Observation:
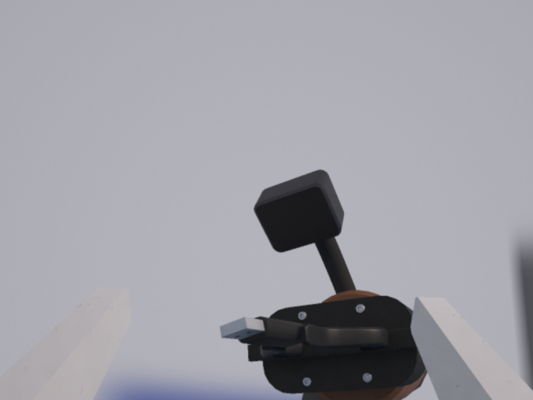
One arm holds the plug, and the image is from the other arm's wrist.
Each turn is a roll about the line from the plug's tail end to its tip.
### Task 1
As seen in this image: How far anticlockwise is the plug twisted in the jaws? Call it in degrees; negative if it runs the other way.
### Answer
10

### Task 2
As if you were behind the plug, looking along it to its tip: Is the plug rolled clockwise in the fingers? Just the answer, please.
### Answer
Yes
